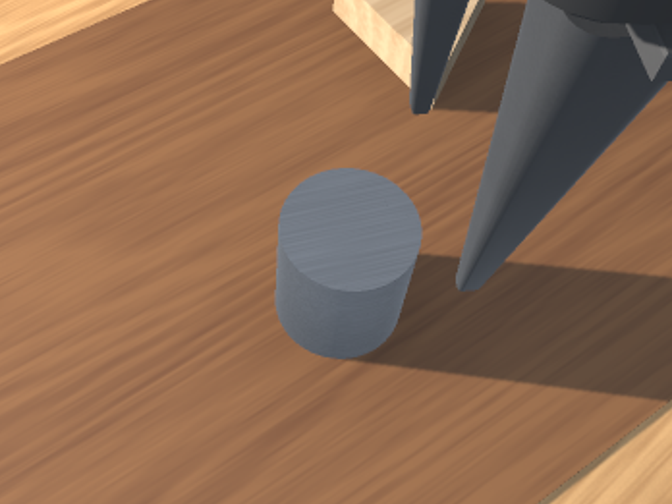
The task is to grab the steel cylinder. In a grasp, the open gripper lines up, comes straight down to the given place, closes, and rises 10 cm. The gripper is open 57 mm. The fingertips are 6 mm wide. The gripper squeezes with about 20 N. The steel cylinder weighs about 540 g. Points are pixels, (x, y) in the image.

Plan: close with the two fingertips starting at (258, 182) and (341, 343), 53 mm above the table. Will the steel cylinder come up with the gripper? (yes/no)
no
